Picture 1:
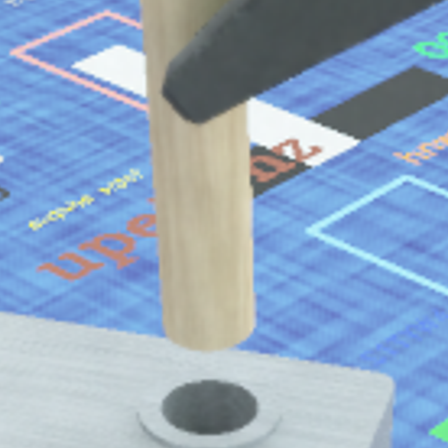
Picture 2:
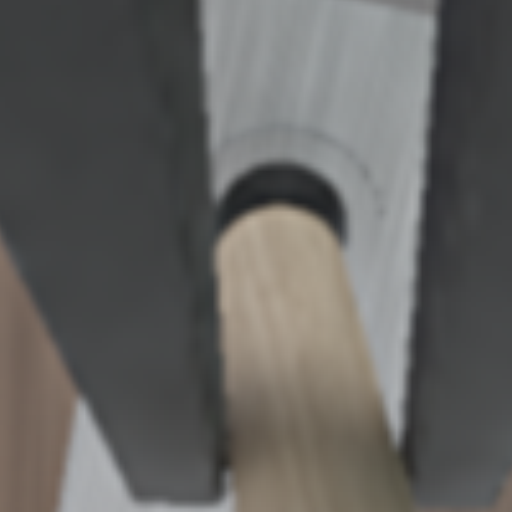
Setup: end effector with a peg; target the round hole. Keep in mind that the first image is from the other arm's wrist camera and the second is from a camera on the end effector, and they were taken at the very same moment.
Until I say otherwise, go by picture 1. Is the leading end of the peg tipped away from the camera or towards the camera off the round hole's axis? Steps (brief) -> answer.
If it were straight, the peg would be seen about 58° from end-on
It's seen about 53° from end-on
Its tail end leans 58 - 53 = 5° towards the camera, so its leading end points away from the camera
So: away
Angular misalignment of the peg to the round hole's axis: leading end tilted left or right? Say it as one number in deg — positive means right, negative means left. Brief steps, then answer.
Leading end at [209, 323]
30 mm back along its center line: [197, 92]
If it were straight, that would be at [207, 80]
The difference has a component of 9.9 px left
At about 9.52 px/mm, that's 9.9 / 9.52 = 1.0 mm
Its tail end leans asin(1.0 / 30) = 2° that way, so its leading end points right
So: 2
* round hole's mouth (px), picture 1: [209, 407]
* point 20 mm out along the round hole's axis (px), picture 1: [208, 259]
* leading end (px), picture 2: [278, 271]
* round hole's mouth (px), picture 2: [281, 227]
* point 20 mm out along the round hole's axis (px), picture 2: [275, 307]
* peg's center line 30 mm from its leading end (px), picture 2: [308, 434]
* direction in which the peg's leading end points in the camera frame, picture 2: [-0.08, -0.47, 0.88]
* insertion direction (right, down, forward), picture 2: [0.01, -0.45, 0.89]
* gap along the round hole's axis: 11.6 mm
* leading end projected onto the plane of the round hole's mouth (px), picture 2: [281, 227]
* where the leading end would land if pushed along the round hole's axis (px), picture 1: [209, 407]
